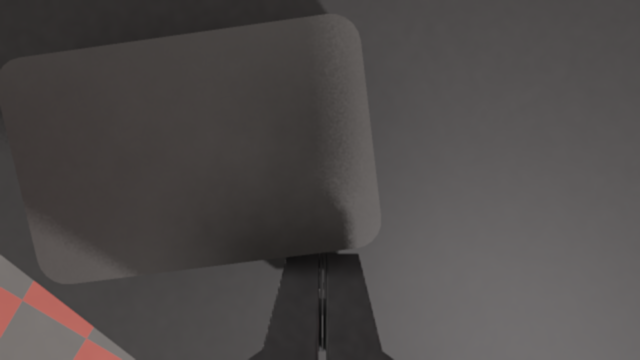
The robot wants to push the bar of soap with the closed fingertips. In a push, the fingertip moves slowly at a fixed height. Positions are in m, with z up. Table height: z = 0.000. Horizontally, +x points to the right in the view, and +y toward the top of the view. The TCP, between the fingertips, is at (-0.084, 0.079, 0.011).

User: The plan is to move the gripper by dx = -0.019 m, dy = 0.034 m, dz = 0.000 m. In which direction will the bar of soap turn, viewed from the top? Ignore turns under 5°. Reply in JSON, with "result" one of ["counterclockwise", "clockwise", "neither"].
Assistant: {"result": "counterclockwise"}

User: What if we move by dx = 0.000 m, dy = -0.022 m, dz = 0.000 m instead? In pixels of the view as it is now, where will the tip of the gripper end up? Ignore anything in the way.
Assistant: (322, 346)

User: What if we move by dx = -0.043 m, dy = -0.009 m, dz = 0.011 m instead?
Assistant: (167, 320)

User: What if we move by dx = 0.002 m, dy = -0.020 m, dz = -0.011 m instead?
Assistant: (328, 324)

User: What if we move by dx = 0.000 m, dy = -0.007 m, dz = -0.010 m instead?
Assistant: (323, 284)
